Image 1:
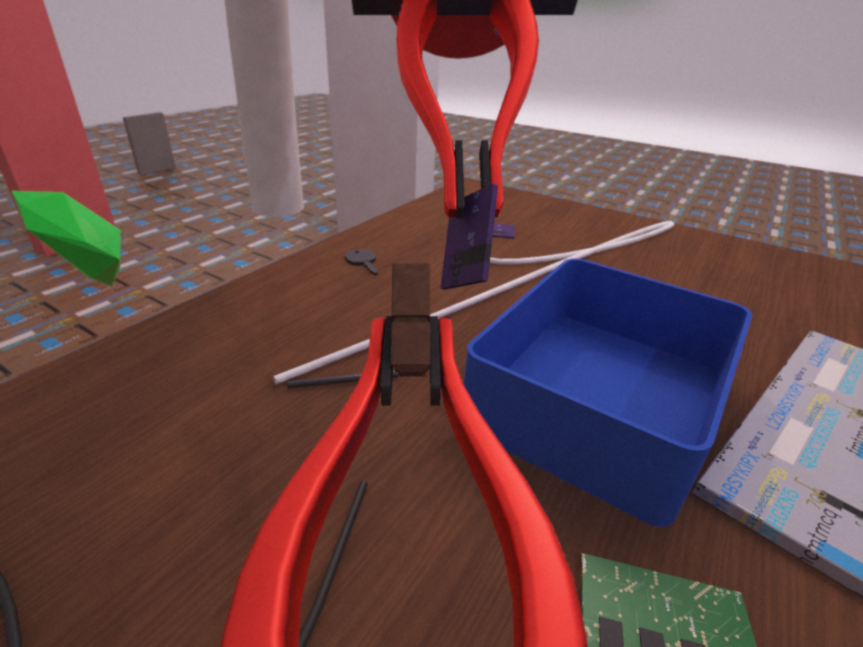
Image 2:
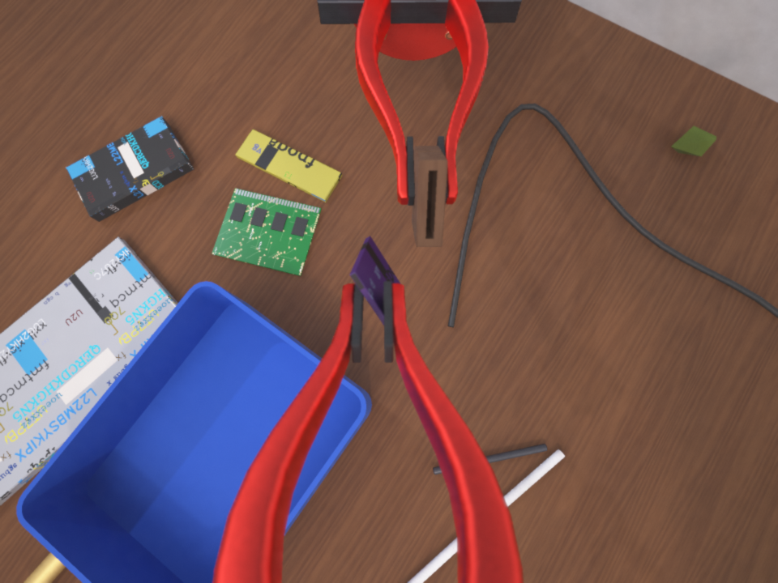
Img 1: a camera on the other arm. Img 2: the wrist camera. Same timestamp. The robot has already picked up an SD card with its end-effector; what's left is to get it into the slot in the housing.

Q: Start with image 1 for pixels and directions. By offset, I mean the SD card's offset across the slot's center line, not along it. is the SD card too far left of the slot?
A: no
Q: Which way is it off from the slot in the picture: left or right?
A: Right
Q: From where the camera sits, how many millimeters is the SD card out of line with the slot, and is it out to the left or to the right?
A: 15.6 mm, to the right
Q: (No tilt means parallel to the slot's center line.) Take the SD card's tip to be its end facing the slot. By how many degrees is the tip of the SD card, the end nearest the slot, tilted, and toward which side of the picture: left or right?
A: 7° to the left
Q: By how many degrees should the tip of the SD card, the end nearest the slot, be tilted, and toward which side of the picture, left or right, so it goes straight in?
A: 7° to the right
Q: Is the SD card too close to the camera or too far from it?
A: Too far
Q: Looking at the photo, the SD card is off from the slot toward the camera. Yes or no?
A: No
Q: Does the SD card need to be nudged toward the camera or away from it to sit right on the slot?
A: Toward it
